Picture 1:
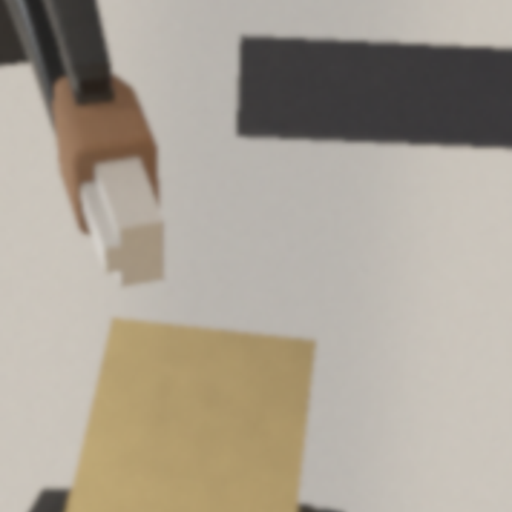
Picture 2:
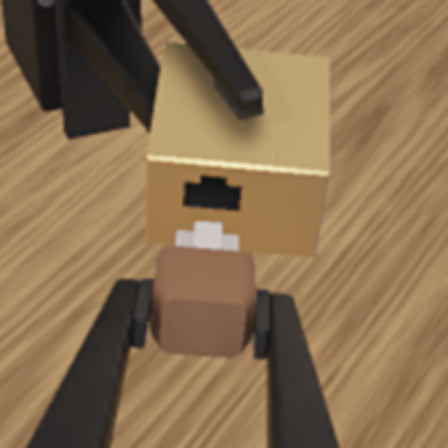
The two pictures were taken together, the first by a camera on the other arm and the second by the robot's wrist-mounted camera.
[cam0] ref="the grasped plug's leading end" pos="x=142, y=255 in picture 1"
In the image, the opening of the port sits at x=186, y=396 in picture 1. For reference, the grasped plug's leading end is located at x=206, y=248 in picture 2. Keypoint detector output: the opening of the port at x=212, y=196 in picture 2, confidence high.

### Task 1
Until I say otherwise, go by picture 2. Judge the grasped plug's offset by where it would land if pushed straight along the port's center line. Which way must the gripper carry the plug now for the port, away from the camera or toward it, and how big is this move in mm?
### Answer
Away from the camera, 10 mm.
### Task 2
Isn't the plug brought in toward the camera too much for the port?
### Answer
Yes
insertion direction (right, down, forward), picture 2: [0.02, -0.71, 0.71]
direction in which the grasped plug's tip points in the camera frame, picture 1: [0.30, 0.73, -0.62]
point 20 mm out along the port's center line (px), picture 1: x=205, y=290
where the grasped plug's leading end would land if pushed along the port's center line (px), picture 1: x=112, y=387
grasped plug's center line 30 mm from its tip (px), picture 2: x=203, y=315
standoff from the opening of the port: 26 mm
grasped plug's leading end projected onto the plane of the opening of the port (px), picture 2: x=214, y=161
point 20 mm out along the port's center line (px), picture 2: x=205, y=263
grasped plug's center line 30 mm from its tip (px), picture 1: x=95, y=129
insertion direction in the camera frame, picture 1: [-0.09, 0.76, -0.64]
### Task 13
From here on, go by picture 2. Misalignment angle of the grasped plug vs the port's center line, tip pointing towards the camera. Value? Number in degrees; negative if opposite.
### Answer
-23
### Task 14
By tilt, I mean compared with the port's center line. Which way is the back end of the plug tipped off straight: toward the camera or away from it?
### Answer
The back end is tipped toward the camera.
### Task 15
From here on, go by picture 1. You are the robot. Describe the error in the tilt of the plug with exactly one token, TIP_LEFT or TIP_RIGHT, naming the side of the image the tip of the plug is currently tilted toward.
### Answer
TIP_RIGHT
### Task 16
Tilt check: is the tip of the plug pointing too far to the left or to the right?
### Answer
right
